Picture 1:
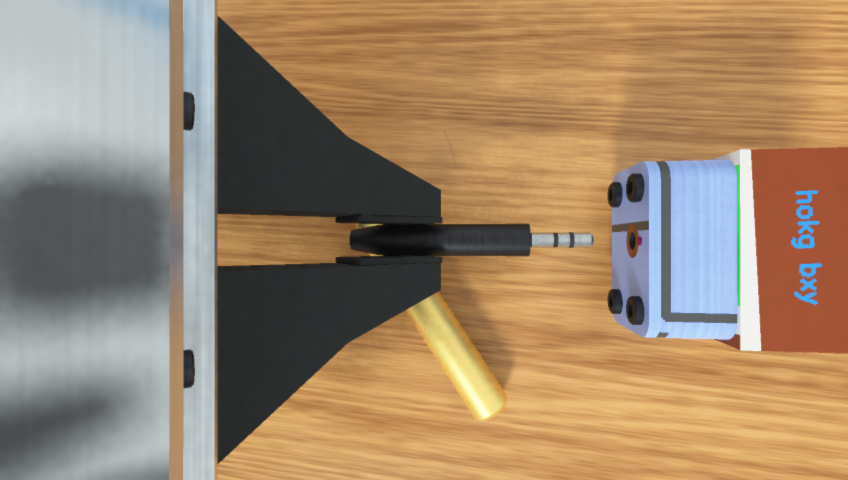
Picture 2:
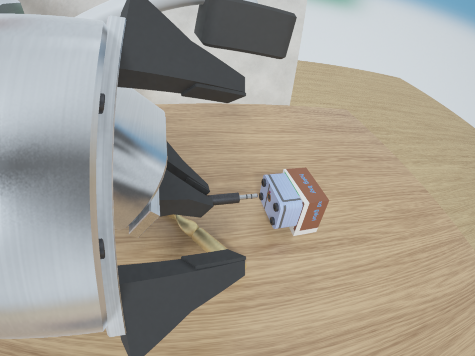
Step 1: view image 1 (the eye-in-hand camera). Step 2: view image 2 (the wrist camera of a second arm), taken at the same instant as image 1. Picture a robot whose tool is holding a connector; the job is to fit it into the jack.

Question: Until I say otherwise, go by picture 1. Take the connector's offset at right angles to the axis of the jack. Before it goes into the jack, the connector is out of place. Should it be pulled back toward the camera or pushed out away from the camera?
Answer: Pushed out

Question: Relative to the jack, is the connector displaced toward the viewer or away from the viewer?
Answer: Toward the viewer

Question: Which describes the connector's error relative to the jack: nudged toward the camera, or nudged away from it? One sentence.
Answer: It's nudged toward the camera.
